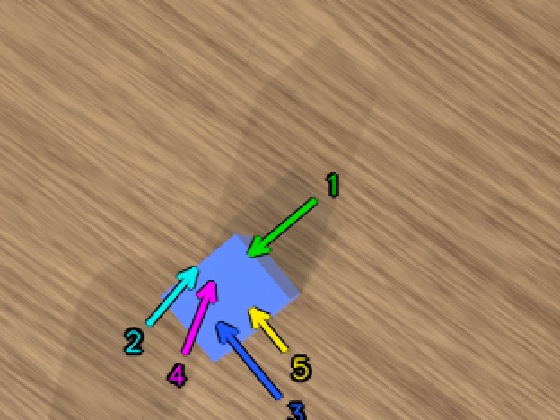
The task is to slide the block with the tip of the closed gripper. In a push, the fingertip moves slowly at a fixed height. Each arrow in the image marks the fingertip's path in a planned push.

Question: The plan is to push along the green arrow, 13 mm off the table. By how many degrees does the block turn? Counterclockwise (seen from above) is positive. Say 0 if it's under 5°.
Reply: 15
